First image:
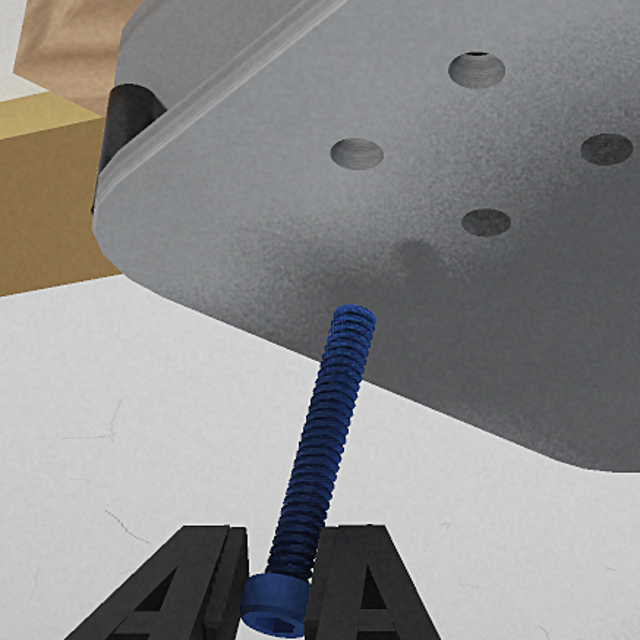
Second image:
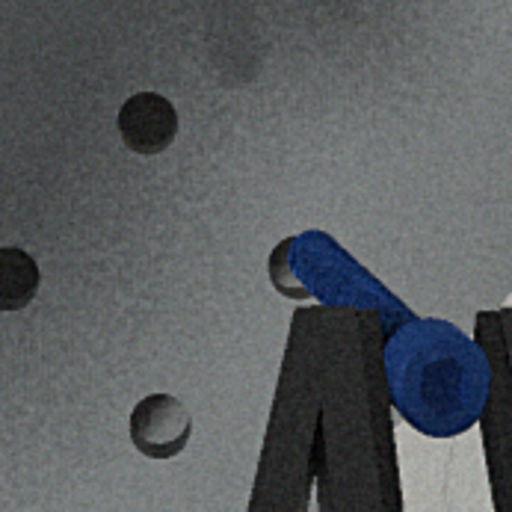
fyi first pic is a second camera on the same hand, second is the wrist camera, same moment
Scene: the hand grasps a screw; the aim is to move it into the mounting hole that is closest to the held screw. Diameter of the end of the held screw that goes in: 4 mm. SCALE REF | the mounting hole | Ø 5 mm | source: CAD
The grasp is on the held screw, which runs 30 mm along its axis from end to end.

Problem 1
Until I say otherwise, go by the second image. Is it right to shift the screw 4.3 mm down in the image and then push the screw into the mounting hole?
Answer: Not yet. Tilt the screw's back end 10° left, pivoting on its tip. Then make that move, and push it straight in.
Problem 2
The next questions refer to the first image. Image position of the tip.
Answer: x=355, y=315
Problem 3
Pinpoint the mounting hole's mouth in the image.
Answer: x=356, y=154
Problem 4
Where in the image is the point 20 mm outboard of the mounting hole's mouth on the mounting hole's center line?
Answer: x=347, y=340
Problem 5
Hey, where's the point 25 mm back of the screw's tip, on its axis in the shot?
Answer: x=289, y=569
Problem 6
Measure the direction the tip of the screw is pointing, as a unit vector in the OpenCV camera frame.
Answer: [0.15, -0.83, 0.54]
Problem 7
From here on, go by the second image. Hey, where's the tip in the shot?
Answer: x=312, y=255
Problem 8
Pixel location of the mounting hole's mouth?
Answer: x=298, y=267
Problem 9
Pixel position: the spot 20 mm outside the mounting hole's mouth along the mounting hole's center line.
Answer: x=322, y=336
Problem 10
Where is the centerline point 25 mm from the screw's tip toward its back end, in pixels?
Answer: x=419, y=361
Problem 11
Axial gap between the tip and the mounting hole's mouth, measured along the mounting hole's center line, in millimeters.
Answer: 14.9 mm
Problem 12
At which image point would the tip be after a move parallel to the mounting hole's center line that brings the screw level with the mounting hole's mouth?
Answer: x=295, y=211
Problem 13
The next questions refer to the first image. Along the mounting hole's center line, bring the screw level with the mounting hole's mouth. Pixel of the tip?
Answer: x=362, y=181
